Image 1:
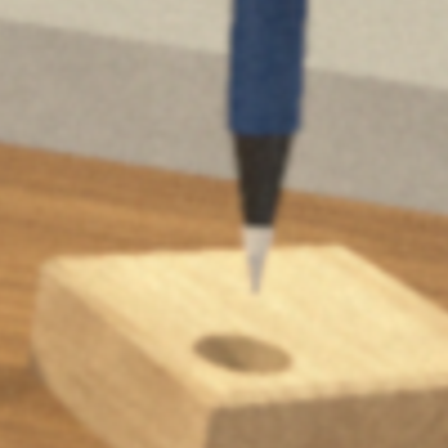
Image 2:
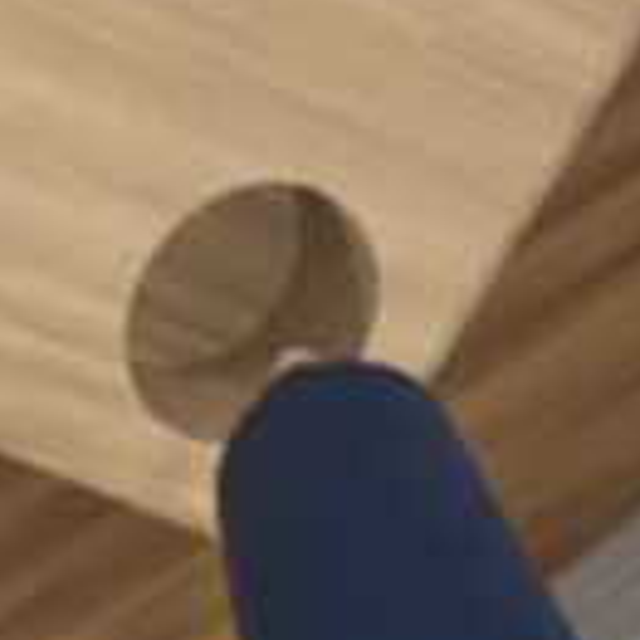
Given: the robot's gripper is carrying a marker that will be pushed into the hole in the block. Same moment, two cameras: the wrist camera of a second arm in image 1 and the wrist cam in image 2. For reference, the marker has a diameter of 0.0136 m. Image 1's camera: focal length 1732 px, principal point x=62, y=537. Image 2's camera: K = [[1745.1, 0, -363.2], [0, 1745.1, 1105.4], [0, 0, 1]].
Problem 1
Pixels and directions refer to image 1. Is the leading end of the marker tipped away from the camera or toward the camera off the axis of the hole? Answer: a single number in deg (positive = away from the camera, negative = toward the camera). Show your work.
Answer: If it were straight, the marker would be seen about 71° from end-on
It's seen about 77° from end-on
Its tail end leans 77 - 71 = 6° away from the camera, so its leading end points toward the camera
Answer: -6
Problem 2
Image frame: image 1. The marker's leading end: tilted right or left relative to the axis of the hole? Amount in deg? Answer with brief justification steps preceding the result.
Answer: Leading end at x=254, y=293
30 mm back along its center line: x=263, y=129
If it were straight, that would be at x=284, y=135
The difference has a component of 22.3 px left
At about 5.62 px/mm, that's 22.3 / 5.62 = 4.0 mm
Its tail end leans asin(4.0 / 30) = 8° that way, so its leading end points right
Answer: 8 degrees right
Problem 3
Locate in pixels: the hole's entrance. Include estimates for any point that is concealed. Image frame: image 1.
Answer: x=243, y=353
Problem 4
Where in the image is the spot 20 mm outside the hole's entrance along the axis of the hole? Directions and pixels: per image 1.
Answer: x=262, y=253
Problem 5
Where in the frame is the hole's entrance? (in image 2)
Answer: x=250, y=319
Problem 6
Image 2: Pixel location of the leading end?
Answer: x=290, y=358
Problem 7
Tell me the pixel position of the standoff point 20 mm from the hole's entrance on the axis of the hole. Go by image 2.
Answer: x=318, y=389
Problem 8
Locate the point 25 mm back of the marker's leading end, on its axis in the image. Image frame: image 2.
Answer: x=324, y=455
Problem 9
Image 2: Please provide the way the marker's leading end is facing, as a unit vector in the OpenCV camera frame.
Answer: [0.21, -0.58, 0.79]
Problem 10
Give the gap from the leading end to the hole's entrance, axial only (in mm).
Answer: 12.1
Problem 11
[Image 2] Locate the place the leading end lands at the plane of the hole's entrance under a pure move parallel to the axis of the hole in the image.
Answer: x=250, y=318
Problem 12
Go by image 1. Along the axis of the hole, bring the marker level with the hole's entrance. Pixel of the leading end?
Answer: x=243, y=353
